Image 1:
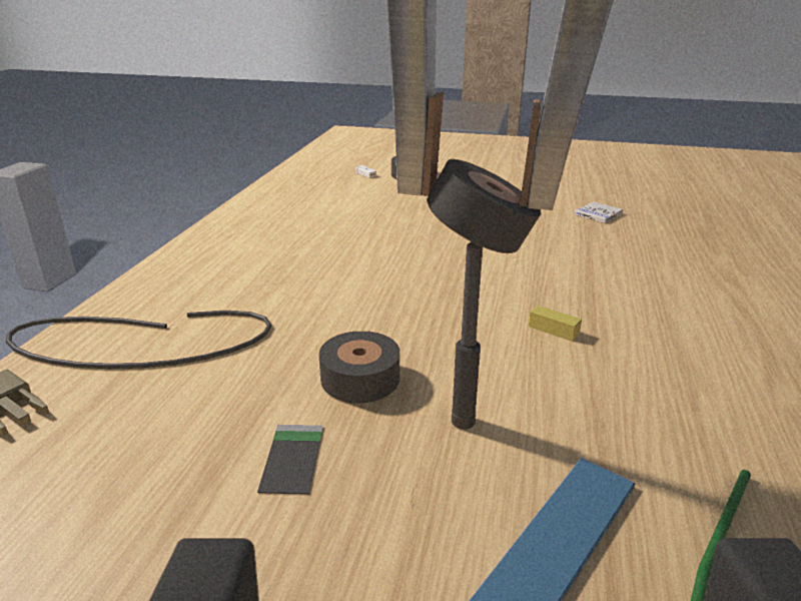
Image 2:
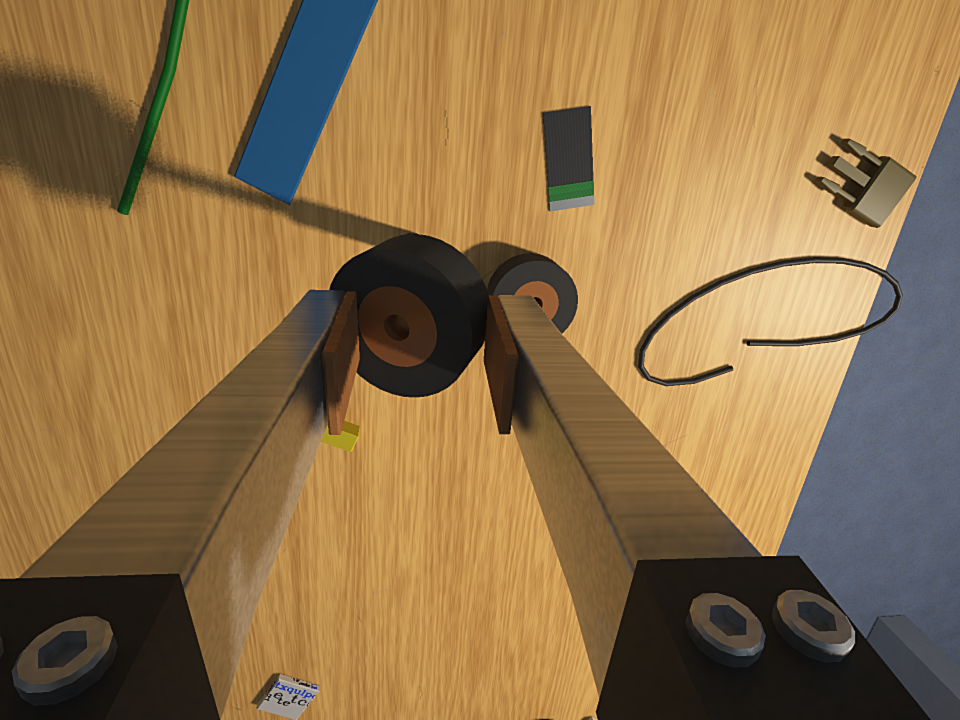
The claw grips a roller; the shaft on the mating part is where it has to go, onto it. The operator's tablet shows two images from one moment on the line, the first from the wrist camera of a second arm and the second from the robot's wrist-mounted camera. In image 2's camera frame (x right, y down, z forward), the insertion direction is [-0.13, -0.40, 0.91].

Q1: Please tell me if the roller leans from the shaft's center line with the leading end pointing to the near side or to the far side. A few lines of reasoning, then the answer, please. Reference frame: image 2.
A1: Leading end at (423, 305)
10 mm back along its center line: (407, 319)
If it were straight, that would be at (424, 317)
The difference has a component of 1.2 px to the far side
At about 3.84 px/mm, that's 1.2 / 3.84 = 0.3 mm
Its rear end leans asin(0.3 / 10) = 2° that way, so its leading end points to the near side
=> Near side

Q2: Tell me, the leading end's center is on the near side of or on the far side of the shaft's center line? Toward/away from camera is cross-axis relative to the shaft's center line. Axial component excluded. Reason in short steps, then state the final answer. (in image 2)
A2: Image 2: leading end at (423, 305), shaft at (417, 303)
Image 1: leading end at (472, 224), shaft at (474, 243)
Let g be the gap along the axis, d the offset away from image 2's camera, and s the offset to the right in image 2
s ≈ 1.4 mm
In image 2 it looks 0.5 mm out along the axis: 0.3 g + 0.95 d - 0.02 s = 0.5
In image 1 it looks 6.8 mm out along the axis: 0.92 g + 0.39 d - 0.01 s = 6.8
Solving: g = 8.3 mm, d = -2.1 mm
=> Near side

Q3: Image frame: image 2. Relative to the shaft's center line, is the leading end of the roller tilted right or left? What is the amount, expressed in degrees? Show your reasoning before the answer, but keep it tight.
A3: Leading end at (423, 305)
10 mm back along its center line: (407, 319)
If it were straight, that would be at (424, 317)
The difference has a component of 17.7 px left
At about 4.07 px/mm, that's 17.7 / 4.07 = 4.3 mm
Its rear end leans asin(4.3 / 10) = 25° that way, so its leading end points right
=> Right, 25°
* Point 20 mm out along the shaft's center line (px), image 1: (478, 191)
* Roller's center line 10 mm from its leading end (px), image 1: (486, 200)
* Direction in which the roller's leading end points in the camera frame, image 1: [-0.44, 0.79, 0.44]
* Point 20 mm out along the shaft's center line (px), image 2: (419, 328)
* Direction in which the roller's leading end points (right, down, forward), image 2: [0.31, -0.43, 0.85]
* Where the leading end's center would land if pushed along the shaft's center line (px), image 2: (422, 296)
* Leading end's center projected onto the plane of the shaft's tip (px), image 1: (470, 245)
